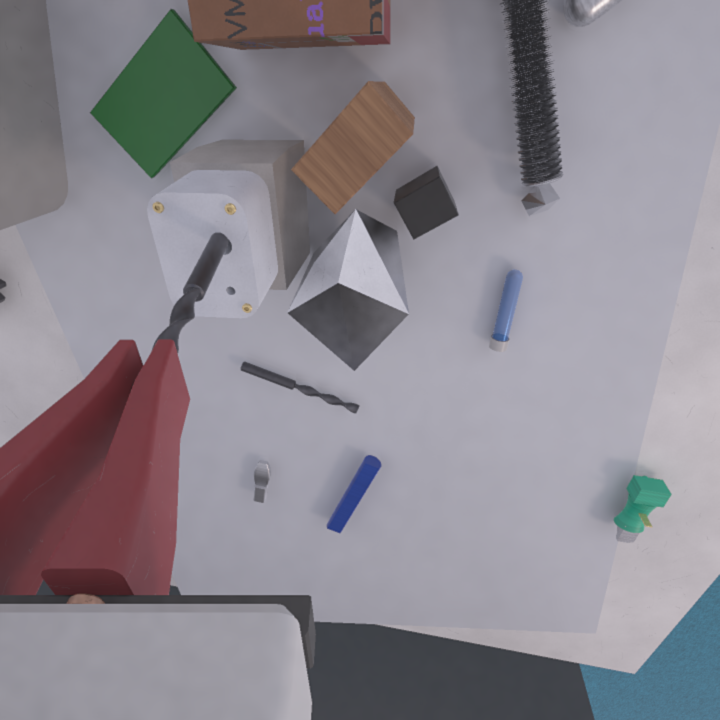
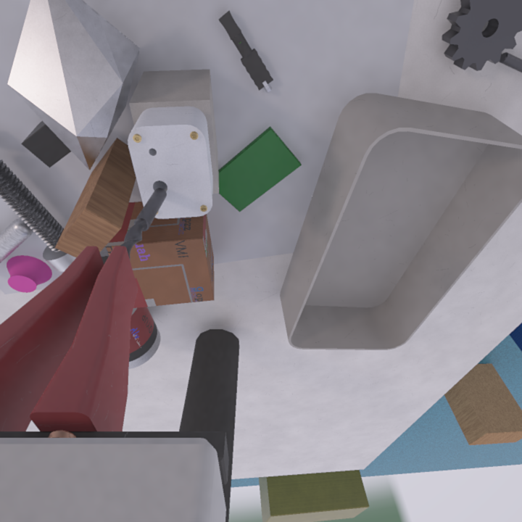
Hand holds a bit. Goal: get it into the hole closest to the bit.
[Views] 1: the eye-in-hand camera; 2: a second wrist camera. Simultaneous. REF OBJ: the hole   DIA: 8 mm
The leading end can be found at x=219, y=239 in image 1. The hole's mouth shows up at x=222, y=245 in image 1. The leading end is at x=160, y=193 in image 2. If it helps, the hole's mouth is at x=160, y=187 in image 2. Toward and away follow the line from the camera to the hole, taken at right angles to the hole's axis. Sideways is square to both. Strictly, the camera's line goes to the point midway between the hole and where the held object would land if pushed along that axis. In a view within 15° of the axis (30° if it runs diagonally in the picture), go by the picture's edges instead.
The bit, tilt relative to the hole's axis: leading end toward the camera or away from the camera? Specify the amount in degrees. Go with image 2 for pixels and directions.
away, 3°

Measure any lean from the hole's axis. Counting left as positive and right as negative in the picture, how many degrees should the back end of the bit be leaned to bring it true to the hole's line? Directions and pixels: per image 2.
-7°

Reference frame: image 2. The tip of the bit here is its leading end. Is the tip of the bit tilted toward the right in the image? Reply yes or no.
yes

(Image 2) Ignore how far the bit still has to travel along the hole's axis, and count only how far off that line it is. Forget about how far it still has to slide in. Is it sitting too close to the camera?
No

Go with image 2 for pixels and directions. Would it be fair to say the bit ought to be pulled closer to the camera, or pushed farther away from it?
pulled
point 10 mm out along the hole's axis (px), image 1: x=213, y=255
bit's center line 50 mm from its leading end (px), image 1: x=183, y=314
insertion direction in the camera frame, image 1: [0.10, -0.57, 0.81]
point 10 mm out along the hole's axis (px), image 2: x=157, y=195
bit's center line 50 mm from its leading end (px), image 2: x=133, y=237
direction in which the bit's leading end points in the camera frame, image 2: [-0.01, -0.55, 0.84]
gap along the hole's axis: 1.6 mm
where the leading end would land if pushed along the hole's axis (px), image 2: x=161, y=192
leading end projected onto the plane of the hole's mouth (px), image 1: x=221, y=238

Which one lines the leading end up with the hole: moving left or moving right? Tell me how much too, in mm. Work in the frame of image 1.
right, 2.0 mm

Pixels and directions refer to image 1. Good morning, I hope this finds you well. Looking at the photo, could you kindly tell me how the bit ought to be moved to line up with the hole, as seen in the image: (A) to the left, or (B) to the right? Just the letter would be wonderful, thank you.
B
